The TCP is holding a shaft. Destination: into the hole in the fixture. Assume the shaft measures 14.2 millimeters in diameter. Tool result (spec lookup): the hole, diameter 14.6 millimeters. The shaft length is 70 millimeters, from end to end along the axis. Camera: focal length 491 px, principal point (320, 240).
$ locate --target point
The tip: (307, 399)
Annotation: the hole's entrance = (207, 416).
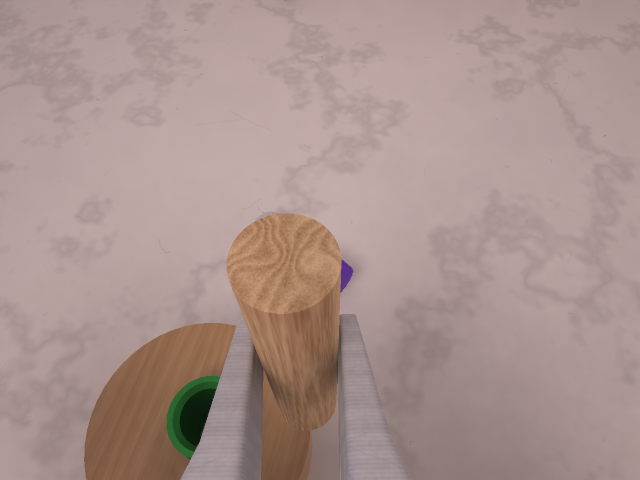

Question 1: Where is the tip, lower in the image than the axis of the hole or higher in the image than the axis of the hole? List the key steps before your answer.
Tip at (307, 399), hole at (207, 416)
Gap along the axis ≈ 6.2 mm
Pushed straight in, it lands at (308, 406)
Its miss has a component of 9.8 px toward the top of the picture
Scale that way ≈ 4.08 px/mm
Offset = 9.8 / 4.08 = 2.4 mm
=> higher

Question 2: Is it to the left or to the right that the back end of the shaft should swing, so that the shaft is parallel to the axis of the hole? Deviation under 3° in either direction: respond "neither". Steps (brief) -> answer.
Tip at (307, 399)
50 mm back along its center line: (294, 321)
If it were straight, that would be at (299, 318)
The difference has a component of 5.3 px to the left
At about 6.36 px/mm, that's 5.3 / 6.36 = 0.8 mm
Its back end leans asin(0.8 / 50) = 1° that way, so its tip points to the right
=> neither

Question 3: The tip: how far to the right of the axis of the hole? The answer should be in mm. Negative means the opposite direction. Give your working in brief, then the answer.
Tip at (307, 399), hole at (207, 416)
Gap along the axis ≈ 6.2 mm
Pushed straight in, it lands at (308, 406)
Its miss has a component of 100.0 px to the right
Scale that way ≈ 3.95 px/mm
Offset = 100.0 / 3.95 = 25.3 mm
=> 25.3

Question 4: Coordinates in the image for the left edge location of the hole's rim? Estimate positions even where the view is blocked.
(178, 416)

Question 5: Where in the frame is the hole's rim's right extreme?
(236, 416)

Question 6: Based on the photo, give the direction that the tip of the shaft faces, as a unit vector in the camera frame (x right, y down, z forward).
[0.02, 0.52, 0.85]

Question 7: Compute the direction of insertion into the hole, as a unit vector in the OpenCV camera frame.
[0.00, 0.53, 0.85]

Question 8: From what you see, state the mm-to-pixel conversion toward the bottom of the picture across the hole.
4.1

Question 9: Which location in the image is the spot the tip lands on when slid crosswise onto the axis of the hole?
(202, 410)
